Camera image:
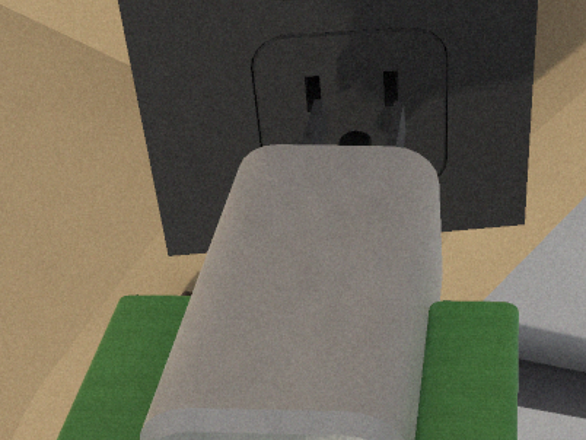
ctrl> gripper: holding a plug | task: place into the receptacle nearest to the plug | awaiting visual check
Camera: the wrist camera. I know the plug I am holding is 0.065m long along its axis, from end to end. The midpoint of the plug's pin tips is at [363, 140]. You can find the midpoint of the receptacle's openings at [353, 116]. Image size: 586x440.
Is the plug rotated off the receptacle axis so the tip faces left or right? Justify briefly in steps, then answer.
Tip at [363, 140]
50 mm back along its center line: [306, 397]
If it were straight, that would be at [381, 395]
The difference has a component of 75.7 px left
At about 8.35 px/mm, that's 75.7 / 8.35 = 9.1 mm
Its tail end leans asin(9.1 / 50) = 10° that way, so its tip points right
Answer: right
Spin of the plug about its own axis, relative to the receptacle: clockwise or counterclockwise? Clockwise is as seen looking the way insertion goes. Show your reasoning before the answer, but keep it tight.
Across its tip, its midline runs from [319, 139] to [406, 140]
Matched to the receptacle, that would run from [319, 138] to [406, 141]
So it's rolled about 2° counterclockwise
Answer: counterclockwise
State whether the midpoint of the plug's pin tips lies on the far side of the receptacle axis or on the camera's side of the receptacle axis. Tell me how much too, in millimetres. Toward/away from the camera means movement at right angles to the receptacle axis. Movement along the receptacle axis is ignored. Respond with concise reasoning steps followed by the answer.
Tip at [363, 140], receptacle at [353, 116]
Gap along the axis ≈ 6.1 mm
Pushed straight in, it lands at [361, 117]
Its miss has a component of 1.6 px away from the camera
Scale that way ≈ 4.76 px/mm
Offset = 1.6 / 4.76 = 0.3 mm
Answer: 0.3 mm to the far side
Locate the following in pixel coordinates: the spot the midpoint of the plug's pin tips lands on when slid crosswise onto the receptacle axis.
[355, 139]
